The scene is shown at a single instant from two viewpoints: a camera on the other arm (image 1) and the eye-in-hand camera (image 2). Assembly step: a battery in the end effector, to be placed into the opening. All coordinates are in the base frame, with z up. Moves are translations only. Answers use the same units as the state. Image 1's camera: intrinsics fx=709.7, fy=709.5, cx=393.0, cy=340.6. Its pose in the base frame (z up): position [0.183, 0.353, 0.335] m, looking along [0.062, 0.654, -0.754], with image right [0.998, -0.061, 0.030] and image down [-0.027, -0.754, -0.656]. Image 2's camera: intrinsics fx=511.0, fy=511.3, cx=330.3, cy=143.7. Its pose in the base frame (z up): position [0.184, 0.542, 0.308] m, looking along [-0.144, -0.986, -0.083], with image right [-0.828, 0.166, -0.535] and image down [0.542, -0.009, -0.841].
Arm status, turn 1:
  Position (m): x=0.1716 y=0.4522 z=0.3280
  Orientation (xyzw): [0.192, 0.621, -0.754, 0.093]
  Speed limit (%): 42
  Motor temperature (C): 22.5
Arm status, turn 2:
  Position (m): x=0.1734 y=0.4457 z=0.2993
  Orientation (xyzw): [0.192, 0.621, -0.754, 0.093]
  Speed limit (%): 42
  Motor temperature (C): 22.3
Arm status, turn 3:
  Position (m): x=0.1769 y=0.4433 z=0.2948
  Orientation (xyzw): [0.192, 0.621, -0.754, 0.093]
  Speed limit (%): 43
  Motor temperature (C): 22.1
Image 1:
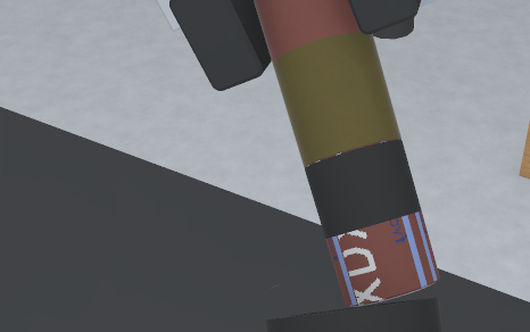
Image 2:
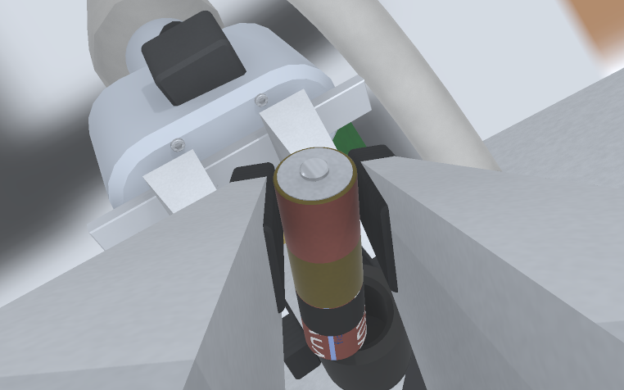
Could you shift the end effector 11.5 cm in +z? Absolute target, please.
x=0.1769 y=0.4433 z=0.4098
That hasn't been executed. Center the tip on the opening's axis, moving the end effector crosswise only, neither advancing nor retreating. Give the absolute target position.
x=0.1707 y=0.4414 z=0.2959
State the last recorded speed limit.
43%
